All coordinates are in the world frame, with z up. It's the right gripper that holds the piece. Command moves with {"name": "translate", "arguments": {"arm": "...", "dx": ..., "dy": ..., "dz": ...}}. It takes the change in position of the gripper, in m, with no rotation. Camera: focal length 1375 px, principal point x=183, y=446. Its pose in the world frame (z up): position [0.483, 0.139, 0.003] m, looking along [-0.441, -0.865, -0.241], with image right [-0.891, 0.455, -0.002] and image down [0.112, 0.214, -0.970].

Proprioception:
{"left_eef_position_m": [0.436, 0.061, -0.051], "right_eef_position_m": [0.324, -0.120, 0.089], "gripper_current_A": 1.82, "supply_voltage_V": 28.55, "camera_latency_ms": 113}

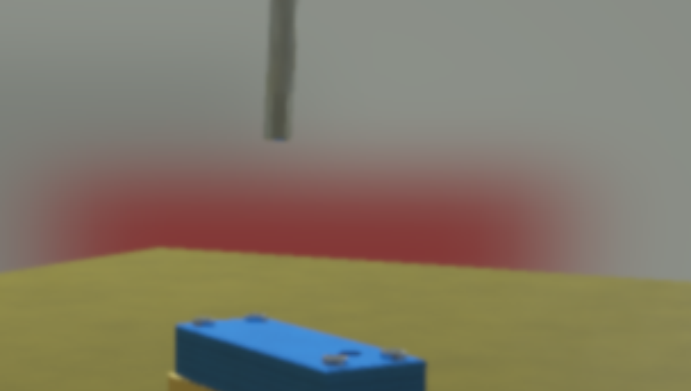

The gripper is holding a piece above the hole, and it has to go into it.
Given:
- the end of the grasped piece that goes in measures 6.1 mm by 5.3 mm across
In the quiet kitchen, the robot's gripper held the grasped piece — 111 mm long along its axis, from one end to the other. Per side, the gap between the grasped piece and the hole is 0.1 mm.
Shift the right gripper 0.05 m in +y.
{"name": "translate", "arguments": {"arm": "right", "dx": 0.000, "dy": 0.050, "dz": 0.000}}
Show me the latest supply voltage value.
28.55 V
